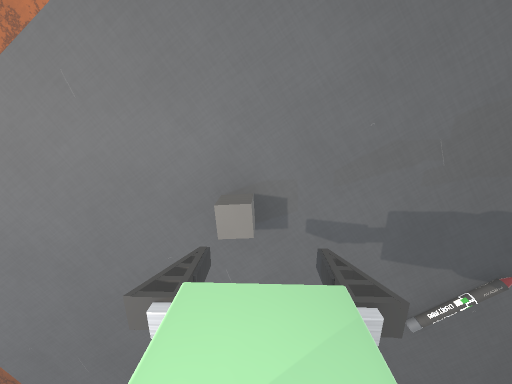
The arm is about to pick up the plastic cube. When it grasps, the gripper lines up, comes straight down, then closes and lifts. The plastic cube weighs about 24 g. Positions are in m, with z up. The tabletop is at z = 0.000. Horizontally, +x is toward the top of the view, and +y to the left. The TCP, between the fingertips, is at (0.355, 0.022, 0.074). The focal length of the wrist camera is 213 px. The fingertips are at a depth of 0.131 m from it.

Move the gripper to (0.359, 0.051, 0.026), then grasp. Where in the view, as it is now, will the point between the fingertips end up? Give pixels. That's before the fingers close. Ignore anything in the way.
(227, 220)

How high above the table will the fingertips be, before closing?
0.026 m

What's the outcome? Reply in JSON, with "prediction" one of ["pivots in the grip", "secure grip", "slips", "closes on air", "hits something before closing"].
{"prediction": "secure grip"}

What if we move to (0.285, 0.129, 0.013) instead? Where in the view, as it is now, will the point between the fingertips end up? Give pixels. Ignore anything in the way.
(154, 283)

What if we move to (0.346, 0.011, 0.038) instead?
(276, 242)

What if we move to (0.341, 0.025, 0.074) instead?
(258, 276)
